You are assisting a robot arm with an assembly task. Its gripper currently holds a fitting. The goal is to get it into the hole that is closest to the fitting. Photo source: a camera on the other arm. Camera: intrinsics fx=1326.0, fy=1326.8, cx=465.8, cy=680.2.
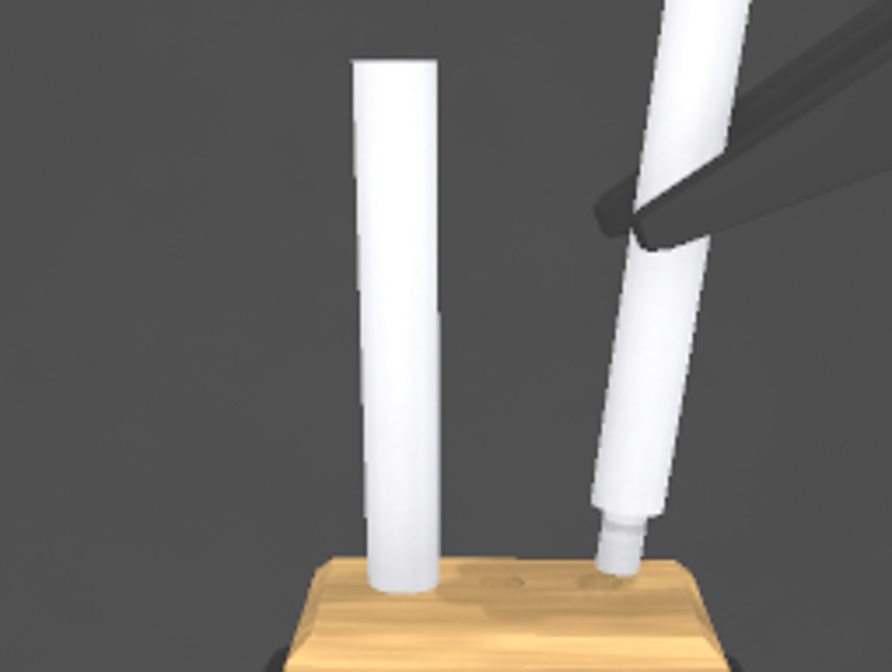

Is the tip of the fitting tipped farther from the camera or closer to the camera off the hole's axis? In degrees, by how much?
Closer, 4 degrees
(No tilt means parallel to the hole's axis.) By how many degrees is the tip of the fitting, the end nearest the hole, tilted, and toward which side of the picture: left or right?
6° to the left
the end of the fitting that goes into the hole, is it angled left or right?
left
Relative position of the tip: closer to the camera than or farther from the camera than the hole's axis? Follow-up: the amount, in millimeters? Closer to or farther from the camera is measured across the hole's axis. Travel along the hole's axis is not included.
Farther, 1.7 mm
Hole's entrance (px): (598, 582)
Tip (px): (616, 569)
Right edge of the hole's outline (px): (622, 583)
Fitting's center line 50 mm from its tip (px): (691, 102)
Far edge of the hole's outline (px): (599, 574)
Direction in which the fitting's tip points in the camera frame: [-0.11, 0.92, 0.37]
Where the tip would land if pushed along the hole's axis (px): (616, 577)
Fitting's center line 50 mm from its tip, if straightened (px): (642, 98)
